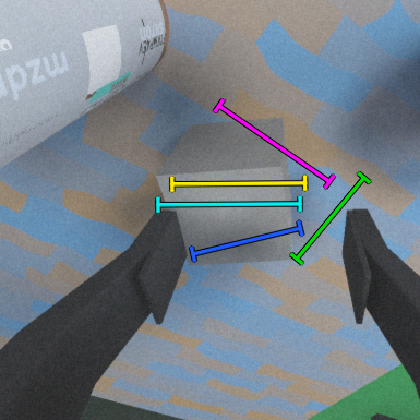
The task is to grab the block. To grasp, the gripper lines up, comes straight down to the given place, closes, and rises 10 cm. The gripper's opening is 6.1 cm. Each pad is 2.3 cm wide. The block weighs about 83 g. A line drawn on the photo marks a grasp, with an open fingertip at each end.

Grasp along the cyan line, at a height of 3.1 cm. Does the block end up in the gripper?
Yes.
